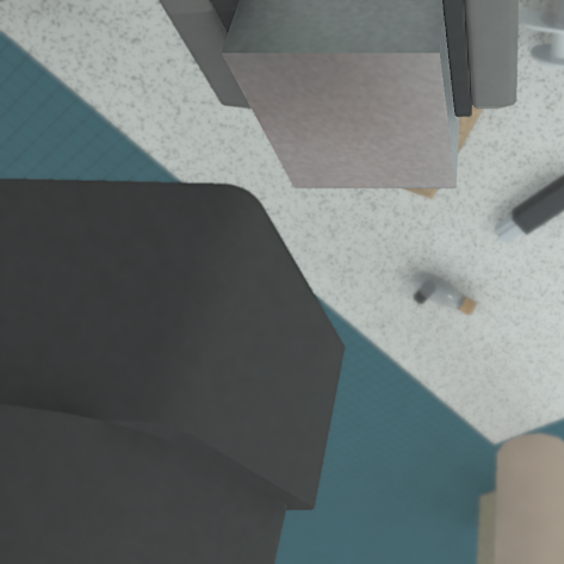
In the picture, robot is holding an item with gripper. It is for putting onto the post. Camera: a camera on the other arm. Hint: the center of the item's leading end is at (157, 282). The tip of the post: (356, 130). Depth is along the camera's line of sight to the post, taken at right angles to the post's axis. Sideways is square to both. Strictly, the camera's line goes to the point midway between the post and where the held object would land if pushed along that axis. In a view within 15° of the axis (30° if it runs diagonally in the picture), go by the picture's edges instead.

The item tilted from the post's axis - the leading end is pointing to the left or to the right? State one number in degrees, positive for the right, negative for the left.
3
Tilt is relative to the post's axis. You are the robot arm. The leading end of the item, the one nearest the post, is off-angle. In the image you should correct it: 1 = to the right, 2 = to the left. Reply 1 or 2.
2
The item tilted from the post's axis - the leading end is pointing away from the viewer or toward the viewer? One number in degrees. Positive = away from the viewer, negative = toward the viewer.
2
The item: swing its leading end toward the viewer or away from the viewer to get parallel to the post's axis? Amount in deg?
2° toward
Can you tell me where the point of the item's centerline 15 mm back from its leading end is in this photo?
(83, 463)
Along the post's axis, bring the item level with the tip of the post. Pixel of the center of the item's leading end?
(209, 122)
